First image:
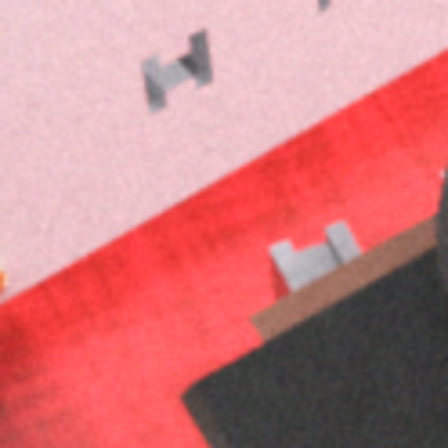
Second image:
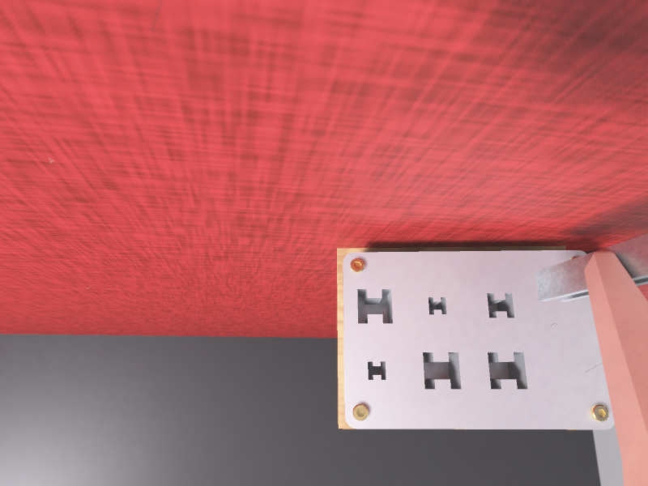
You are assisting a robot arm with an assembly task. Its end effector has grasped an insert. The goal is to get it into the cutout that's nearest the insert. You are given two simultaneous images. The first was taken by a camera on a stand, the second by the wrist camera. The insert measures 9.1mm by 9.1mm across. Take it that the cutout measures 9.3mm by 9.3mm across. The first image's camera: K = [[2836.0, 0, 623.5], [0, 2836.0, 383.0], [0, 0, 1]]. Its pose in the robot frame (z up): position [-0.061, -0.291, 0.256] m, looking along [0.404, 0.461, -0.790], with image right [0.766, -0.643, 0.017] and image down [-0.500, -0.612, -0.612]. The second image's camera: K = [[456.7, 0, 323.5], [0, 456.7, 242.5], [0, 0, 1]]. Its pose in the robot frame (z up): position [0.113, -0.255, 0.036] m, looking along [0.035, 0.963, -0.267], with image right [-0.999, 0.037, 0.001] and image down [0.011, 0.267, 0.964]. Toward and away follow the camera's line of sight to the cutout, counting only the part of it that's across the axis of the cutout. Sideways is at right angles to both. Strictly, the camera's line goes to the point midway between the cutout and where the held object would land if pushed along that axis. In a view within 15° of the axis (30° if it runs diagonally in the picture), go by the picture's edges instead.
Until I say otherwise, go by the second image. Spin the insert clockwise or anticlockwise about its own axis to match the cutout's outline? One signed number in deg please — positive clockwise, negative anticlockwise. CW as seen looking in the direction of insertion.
0
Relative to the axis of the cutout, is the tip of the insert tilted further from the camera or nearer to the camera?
Nearer
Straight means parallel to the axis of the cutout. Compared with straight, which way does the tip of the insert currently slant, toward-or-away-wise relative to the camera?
Toward the camera
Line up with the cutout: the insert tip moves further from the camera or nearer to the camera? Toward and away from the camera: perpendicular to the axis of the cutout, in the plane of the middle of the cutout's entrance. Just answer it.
Nearer
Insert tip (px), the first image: x=308, y=259
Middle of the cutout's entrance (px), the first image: x=177, y=72
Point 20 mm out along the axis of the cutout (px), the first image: x=277, y=169
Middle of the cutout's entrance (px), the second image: x=500, y=305
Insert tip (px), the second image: x=550, y=286
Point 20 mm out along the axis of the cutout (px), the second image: x=520, y=297
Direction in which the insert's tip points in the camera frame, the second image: [-0.20, 0.27, 0.94]
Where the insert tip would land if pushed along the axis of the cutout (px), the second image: x=512, y=301
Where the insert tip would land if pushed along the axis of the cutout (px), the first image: x=147, y=97
